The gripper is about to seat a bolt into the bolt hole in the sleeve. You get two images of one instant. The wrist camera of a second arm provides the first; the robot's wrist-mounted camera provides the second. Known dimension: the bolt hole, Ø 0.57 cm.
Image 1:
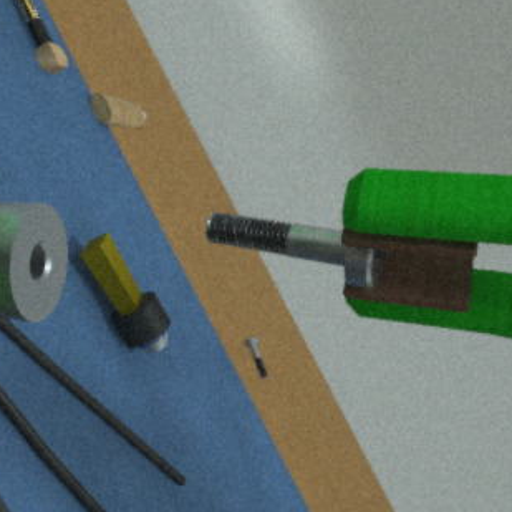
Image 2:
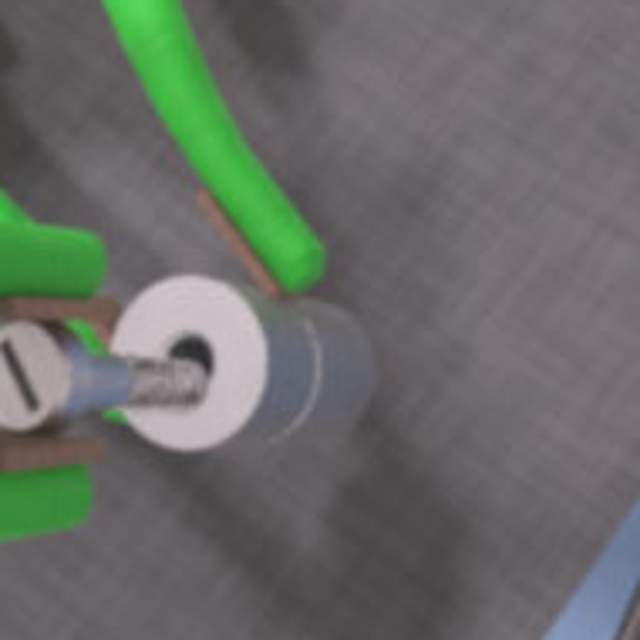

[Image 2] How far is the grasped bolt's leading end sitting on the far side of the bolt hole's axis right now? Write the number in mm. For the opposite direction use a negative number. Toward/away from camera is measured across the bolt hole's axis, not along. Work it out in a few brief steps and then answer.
Image 2: tip at [186, 387], bolt hole at [186, 362]
Image 1: tip at [212, 226], bolt hole at [40, 262]
Let g be the gap along the axis, d the offset away from image 2's camera, and s the offset downward in image 2
s ≈ 2.5 mm
In image 2 it looks -0.2 mm out along the axis: 0.42 g + 0.91 d - 0.02 s = -0.2
In image 1 it looks 25.6 mm out along the axis: 0.88 g - 0.29 d + 0.38 s = 25.6
Solving: g = 24.3 mm, d = -11.4 mm
Final answer: -11.4

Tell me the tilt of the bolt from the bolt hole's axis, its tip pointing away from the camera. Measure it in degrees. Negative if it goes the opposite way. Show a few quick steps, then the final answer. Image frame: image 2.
If it were straight, the bolt would be seen about 25° from end-on
It's seen about 33° from end-on
Its tail end leans 33 - 25 = 8° away from the camera, so its tip points toward the camera
Final answer: -8

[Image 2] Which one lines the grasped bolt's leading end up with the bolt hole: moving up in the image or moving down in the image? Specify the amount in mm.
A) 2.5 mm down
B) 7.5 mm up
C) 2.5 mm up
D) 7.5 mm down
C

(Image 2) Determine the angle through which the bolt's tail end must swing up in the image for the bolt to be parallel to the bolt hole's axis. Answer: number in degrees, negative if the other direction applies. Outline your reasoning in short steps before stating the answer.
Tip at [186, 387]
20 mm back along its center line: [51, 378]
If it were straight, that would be at [82, 382]
The difference has a component of 2.4 px up in the image
At about 12.44 px/mm, that's 2.4 / 12.44 = 0.2 mm
Its tail end leans asin(0.2 / 20) = 1° that way, so its tip points down in the image
Final answer: -1
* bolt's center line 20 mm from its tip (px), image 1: [348, 249]
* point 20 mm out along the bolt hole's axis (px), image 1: [161, 272]
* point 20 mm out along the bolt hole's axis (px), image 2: [100, 355]
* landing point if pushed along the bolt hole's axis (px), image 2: [283, 392]
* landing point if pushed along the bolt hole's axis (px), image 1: [69, 219]

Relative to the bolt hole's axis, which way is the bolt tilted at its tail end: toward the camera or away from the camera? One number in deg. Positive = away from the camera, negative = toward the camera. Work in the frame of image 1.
-6
